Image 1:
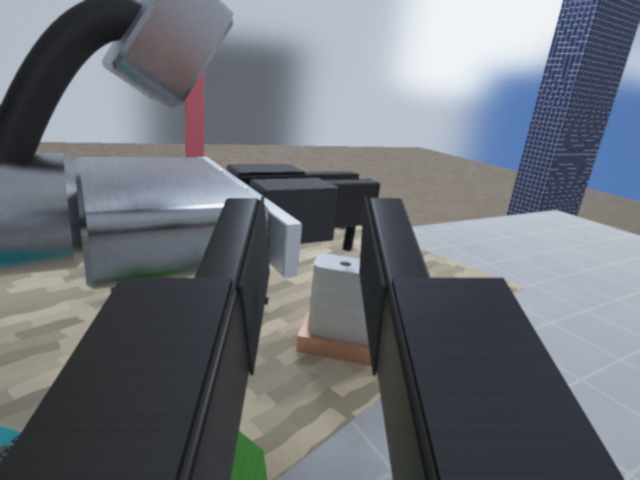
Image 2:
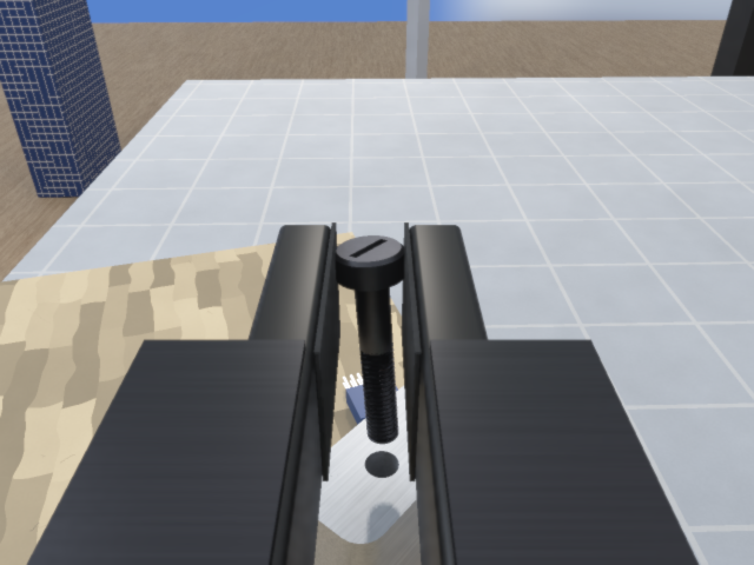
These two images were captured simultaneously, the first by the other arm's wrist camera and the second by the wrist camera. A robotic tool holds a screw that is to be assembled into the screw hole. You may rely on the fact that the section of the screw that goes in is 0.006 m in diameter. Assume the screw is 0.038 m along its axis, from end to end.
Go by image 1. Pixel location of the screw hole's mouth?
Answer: (345, 263)
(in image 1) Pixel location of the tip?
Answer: (347, 249)
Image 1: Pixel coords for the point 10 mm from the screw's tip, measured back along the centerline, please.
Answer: (350, 232)
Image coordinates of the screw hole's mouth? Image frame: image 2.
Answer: (381, 464)
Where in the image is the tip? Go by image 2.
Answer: (383, 434)
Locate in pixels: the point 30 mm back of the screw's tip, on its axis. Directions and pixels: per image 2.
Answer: (372, 291)
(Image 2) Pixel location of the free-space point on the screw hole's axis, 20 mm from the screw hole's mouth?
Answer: (382, 386)
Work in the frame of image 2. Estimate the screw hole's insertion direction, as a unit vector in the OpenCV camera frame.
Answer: [0.00, 0.84, 0.54]
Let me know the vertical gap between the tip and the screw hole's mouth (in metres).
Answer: 0.008 m
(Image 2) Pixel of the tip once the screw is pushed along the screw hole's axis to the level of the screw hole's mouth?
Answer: (382, 465)
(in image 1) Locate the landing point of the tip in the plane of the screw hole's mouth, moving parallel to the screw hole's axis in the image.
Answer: (345, 264)
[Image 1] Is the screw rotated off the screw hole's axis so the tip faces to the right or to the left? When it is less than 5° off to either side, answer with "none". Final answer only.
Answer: none
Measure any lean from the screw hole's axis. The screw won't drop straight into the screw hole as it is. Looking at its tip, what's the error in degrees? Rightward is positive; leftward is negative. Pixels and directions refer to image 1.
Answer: -2°
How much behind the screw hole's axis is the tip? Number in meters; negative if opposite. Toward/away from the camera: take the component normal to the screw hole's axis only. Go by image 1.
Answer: 0.000
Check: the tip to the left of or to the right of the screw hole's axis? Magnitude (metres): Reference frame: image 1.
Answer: 0.000 m
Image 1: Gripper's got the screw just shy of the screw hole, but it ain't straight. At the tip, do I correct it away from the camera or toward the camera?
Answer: Away
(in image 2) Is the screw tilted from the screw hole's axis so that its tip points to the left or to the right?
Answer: Right
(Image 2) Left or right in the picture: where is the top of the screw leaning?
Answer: Left
